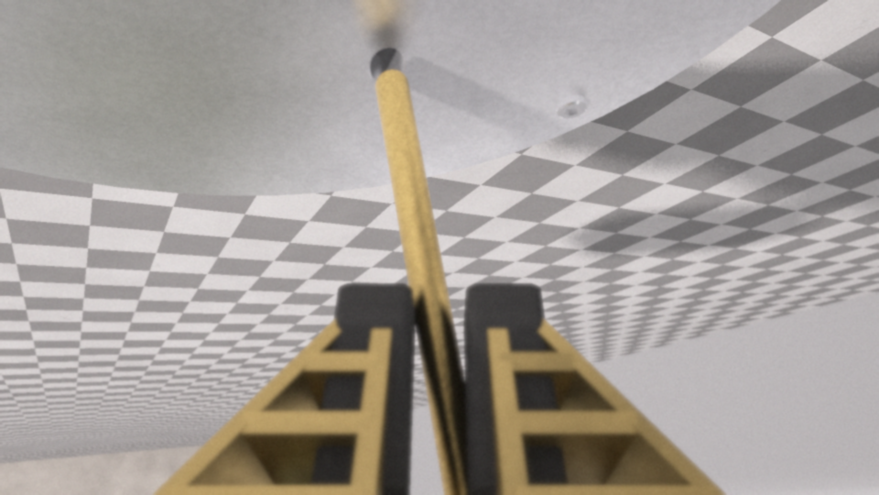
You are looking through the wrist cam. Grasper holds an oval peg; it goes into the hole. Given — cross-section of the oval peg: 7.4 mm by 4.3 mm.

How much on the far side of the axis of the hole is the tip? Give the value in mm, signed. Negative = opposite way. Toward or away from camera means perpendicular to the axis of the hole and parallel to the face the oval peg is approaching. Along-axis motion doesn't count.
-1.1

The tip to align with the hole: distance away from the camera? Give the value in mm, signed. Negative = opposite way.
1.1
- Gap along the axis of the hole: 3.8 mm
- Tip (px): x=392, y=87
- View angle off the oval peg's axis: 57°

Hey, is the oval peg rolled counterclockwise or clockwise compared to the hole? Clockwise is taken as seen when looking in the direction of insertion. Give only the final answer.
Counterclockwise

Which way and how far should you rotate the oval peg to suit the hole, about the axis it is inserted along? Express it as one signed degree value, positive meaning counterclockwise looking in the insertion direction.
-9°
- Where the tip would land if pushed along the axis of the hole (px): x=389, y=62
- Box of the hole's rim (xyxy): [370, 49, 404, 84]

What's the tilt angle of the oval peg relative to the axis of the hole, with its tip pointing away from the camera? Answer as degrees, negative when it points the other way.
-1

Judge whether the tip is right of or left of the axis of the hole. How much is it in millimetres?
0.4 mm right

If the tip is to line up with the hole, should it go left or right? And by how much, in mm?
0.4 mm left
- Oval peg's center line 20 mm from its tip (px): x=417, y=230
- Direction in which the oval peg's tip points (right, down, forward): [-0.18, -0.94, 0.30]
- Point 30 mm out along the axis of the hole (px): x=408, y=283
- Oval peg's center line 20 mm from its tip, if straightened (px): x=406, y=230

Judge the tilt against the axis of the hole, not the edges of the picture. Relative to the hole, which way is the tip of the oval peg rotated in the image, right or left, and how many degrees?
Left, 4 degrees

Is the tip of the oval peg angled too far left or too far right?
Too far left
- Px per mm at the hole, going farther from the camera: 4.7
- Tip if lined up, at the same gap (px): x=389, y=92
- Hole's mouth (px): x=387, y=67
